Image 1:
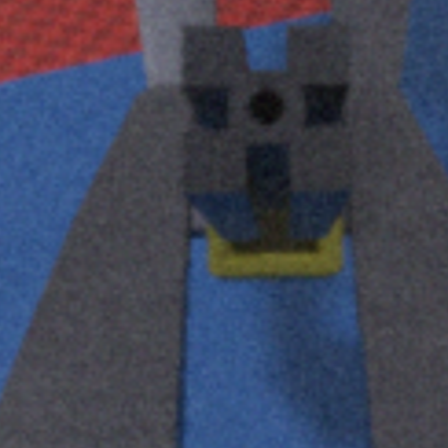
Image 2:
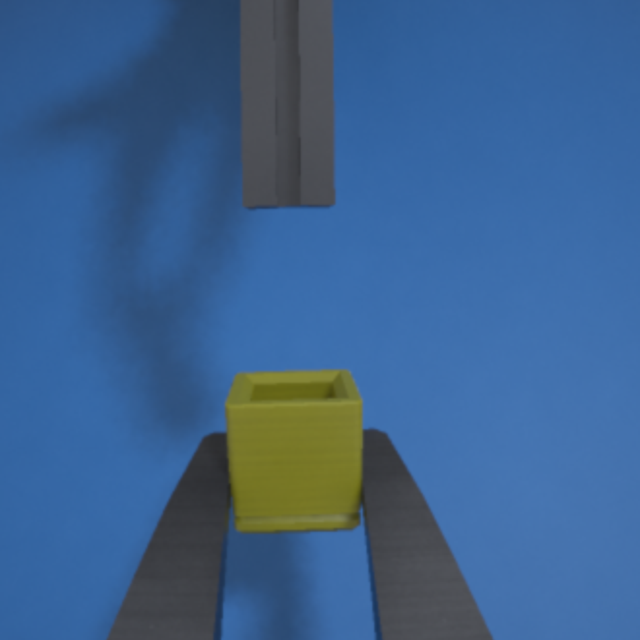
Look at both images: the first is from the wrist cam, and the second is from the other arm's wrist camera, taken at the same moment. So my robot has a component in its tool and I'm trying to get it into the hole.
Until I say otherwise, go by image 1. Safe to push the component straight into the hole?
Yes. It's lined up and straight, so slide it straight in.
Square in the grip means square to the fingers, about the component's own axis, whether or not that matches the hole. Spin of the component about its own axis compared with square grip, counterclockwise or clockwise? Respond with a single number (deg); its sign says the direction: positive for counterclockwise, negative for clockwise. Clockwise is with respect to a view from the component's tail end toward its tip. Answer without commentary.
0
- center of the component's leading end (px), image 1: [273, 187]
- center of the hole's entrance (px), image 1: [274, 208]
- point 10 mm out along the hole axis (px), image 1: [274, 202]
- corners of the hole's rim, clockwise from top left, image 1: [228, 164], [318, 162], [320, 252], [230, 254]
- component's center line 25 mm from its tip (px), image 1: [271, 165]
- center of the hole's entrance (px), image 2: [293, 385]
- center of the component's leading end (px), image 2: [288, 206]
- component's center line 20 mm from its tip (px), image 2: [287, 97]
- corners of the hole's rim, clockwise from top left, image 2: [253, 376], [332, 373], [338, 395], [248, 398]
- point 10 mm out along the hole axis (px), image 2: [291, 332]
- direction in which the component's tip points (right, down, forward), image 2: [0.01, 0.93, 0.36]
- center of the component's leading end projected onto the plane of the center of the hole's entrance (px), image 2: [293, 385]
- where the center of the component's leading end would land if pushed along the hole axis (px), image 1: [274, 208]
